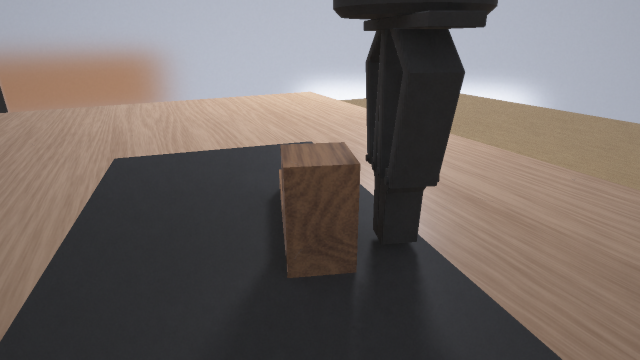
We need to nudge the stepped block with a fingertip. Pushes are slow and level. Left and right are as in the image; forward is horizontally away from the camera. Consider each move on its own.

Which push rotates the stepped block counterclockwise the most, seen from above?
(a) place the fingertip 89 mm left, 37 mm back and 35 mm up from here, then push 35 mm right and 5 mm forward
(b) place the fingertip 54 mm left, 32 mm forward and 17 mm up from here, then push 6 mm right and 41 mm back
(a)

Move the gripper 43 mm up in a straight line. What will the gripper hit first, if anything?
Nothing

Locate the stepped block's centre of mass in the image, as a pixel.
[312, 203]

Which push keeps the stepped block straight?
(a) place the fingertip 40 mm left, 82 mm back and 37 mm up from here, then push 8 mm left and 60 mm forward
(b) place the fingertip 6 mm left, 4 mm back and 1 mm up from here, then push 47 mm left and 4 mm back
(a)

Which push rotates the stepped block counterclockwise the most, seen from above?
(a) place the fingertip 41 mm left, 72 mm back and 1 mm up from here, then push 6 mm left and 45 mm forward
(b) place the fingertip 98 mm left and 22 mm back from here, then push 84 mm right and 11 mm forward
(b)

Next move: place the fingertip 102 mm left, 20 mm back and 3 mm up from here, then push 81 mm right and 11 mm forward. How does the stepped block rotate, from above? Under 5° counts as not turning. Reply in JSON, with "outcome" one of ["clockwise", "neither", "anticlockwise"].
{"outcome": "anticlockwise"}

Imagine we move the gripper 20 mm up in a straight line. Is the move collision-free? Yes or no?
Yes

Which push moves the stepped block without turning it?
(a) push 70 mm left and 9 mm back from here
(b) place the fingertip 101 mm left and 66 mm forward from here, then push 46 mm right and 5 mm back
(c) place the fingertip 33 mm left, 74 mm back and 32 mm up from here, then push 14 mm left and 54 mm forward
(c)
